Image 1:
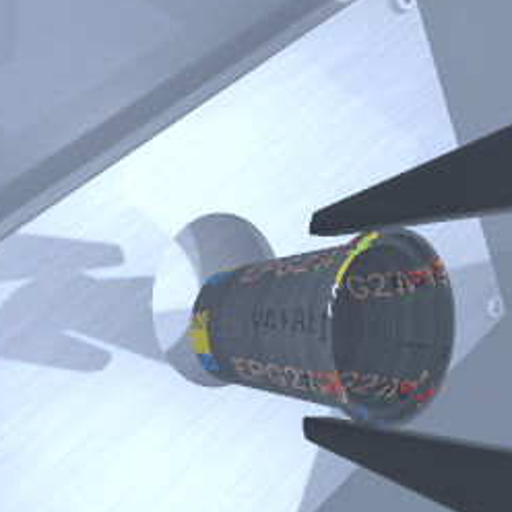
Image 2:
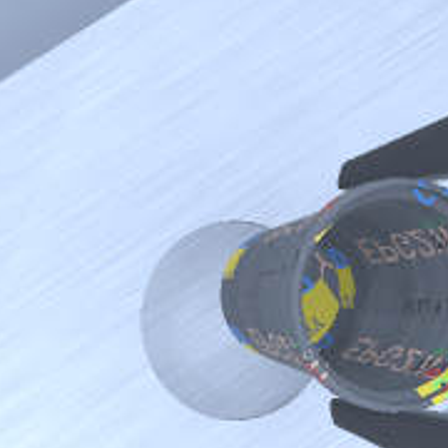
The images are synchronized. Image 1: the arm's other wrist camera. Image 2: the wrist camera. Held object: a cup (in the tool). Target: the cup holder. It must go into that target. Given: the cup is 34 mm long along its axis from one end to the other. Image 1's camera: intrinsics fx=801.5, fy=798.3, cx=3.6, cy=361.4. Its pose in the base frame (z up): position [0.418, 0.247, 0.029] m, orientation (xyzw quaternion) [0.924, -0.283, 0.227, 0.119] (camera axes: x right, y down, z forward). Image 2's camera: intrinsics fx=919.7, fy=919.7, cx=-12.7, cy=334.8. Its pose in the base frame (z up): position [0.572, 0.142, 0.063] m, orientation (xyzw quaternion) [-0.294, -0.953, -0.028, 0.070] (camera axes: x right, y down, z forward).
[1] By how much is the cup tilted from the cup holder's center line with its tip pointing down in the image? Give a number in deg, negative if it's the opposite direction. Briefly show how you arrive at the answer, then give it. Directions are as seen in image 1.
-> Tip at (234, 325)
30 mm back along its center line: (372, 327)
If it were straight, that would be at (372, 335)
The difference has a component of 7.5 px up in the image
At about 6.26 px/mm, that's 7.5 / 6.26 = 1.2 mm
Its rear end leans asin(1.2 / 30) = 2° that way, so its tip points down in the image
Answer: 2
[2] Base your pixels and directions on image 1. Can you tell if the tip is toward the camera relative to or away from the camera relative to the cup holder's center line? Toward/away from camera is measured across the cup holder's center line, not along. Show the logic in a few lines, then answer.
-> Image 1: tip at (234, 325), cup holder at (220, 301)
Image 2: tip at (282, 293), cup holder at (237, 320)
Let g be the gap along the axis, d the offset away from image 1's camera, and s the offset downward in image 1
s ≈ 4.7 mm
In image 1 it looks 2.8 mm out along the axis: 0.7 g + 0.72 d - 0.01 s = 2.8
In image 2 it looks 7.4 mm out along the axis: 0.4 g - 0.91 d + 0.03 s = 7.4
Solving: g = 8.5 mm, d = -4.3 mm
Answer: Toward
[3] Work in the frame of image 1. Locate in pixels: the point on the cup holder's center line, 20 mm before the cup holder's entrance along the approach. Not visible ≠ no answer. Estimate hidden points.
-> (300, 303)
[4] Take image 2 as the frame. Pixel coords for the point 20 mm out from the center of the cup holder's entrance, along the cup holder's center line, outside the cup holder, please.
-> (290, 320)
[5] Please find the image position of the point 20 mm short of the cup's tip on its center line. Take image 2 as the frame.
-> (345, 294)
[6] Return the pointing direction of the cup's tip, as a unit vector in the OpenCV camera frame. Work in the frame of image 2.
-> [-0.15, -0.05, 0.99]
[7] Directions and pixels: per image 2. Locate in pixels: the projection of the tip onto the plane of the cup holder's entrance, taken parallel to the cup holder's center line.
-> (260, 295)
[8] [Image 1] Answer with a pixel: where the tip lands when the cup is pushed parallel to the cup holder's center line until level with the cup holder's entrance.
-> (203, 323)
